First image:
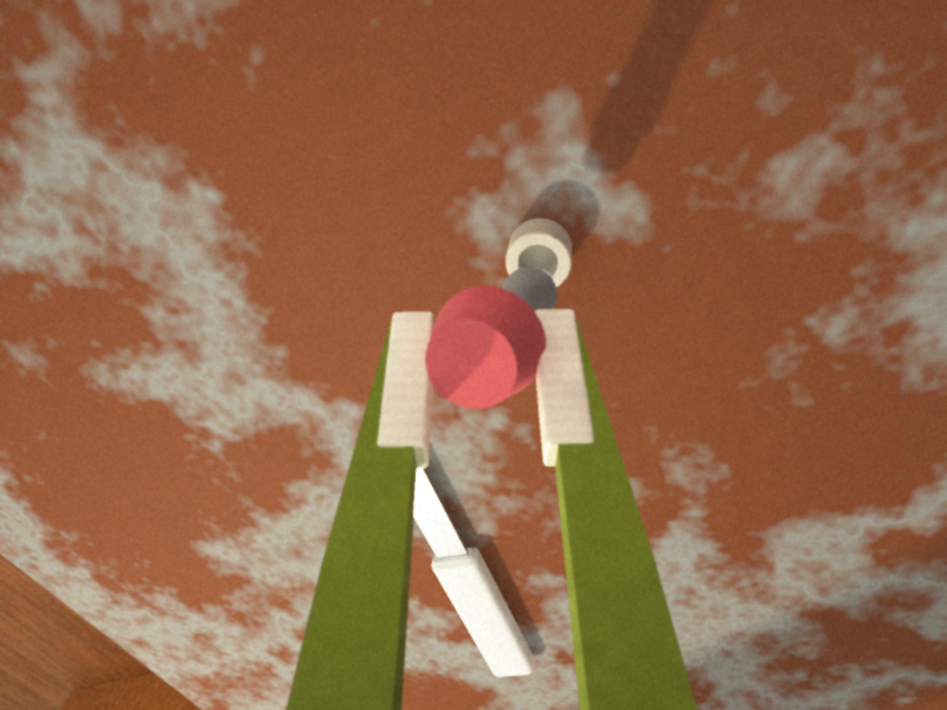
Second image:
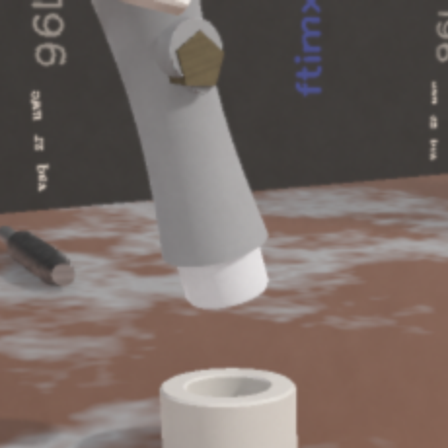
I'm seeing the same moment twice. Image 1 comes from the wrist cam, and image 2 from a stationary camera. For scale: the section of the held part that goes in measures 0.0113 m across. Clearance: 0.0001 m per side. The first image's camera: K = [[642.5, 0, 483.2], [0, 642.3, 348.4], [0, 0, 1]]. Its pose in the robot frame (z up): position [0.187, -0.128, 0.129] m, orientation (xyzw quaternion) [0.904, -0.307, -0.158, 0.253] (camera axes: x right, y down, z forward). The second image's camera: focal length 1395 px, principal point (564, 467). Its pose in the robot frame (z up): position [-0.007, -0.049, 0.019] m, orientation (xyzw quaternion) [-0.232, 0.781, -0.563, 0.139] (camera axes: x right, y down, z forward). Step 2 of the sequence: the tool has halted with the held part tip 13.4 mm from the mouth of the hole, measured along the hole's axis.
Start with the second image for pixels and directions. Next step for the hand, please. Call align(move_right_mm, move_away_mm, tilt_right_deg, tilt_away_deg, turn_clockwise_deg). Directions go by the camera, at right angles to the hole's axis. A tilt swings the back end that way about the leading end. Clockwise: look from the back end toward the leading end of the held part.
align(-0.5, -0.1, 12, 10, 0)
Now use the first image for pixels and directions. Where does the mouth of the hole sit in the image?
(538, 263)
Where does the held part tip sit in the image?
(535, 287)
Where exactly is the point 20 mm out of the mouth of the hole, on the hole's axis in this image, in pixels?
(533, 297)
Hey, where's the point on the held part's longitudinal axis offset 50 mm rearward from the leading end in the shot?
(483, 348)
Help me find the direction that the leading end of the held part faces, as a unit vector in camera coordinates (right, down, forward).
[0.28, -0.33, 0.90]
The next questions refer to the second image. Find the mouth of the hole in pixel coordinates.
(228, 385)
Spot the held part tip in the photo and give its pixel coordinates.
(228, 291)
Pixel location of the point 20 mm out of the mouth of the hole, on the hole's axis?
(223, 243)
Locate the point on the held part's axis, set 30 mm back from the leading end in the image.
(168, 76)
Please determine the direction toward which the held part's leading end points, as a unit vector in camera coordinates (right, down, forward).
[0.13, 0.84, 0.52]
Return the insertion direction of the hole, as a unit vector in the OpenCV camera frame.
[-0.04, 0.94, 0.33]
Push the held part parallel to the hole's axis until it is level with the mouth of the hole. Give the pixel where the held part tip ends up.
(231, 384)
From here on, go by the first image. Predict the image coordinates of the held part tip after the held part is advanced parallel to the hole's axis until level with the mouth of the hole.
(538, 265)
